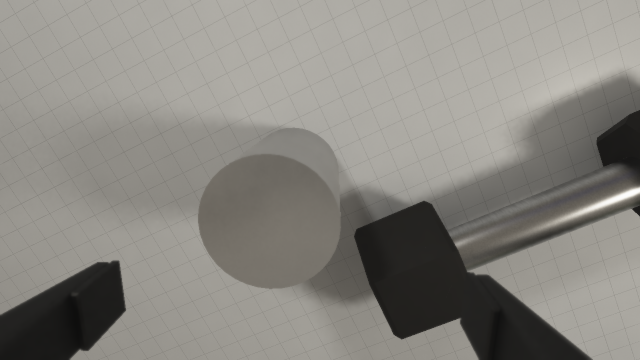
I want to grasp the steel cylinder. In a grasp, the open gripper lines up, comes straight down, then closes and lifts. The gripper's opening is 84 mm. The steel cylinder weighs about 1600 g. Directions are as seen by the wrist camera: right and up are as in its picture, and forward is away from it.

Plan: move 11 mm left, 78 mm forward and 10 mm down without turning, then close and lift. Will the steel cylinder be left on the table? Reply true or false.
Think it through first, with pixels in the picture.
Open fingertips: [189, 259] and [370, 265]
Their height above the table: 64 mm
Way in: clear.
The fingers overlap it by 23 mm from their tips.
They meet a corner or a slope.
That's too steep for friction to hold.
Answer: true

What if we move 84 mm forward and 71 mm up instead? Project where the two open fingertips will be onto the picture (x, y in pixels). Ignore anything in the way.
[217, 86] and [393, 89]

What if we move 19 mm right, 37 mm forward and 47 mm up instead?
[234, 121] and [477, 125]

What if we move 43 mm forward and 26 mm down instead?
[186, 321] and [415, 330]

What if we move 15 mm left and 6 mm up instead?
[65, 261] and [401, 272]
